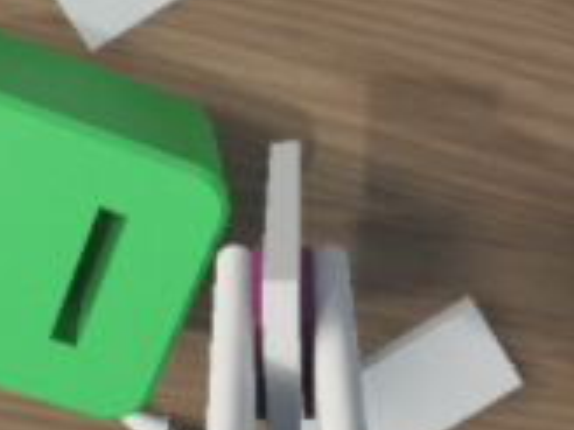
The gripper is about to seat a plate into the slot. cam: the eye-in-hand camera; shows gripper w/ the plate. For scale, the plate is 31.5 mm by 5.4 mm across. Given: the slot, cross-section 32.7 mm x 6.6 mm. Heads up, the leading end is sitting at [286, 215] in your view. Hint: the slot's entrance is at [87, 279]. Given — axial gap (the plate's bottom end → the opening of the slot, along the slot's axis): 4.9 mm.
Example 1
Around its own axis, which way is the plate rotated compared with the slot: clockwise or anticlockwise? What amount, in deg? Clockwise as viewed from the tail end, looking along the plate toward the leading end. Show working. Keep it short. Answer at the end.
Across its leading end, its midline runs from [272, 215] to [299, 215]
Matched to the slot, that would run from [273, 210] to [298, 220]
So it's rolled about 24° anticlockwise
So: anticlockwise, 24°

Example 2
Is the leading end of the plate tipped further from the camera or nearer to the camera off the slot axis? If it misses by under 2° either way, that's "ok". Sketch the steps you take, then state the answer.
If it were straight, the plate would be seen about 23° from end-on
It's seen about 23° from end-on
Its tail end leans 23 - 23 = 0°
So: ok

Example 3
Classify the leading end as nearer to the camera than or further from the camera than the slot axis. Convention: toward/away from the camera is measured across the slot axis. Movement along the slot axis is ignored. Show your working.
Leading end at [286, 215], slot at [87, 279]
Gap along the axis ≈ 4.9 mm
Pushed straight in, it lands at [282, 206]
Its miss has a component of 48.8 px nearer to the camera
Scale that way ≈ 4.43 px/mm
Offset = 48.8 / 4.43 = 11.0 mm
So: nearer

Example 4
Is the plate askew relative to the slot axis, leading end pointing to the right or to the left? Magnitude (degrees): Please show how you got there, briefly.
Leading end at [286, 215]
50 mm back along its center line: [283, 338]
If it were straight, that would be at [327, 330]
The difference has a component of 44.6 px to the left
At about 6.17 px/mm, that's 44.6 / 6.17 = 7.2 mm
Its tail end leans asin(7.2 / 50) = 8° that way, so its leading end points to the right
So: right, 8°
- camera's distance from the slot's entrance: 23.1 cm
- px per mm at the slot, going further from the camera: 4.4
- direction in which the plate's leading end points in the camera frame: [-0.05, -0.38, 0.92]
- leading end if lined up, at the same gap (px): [86, 289]
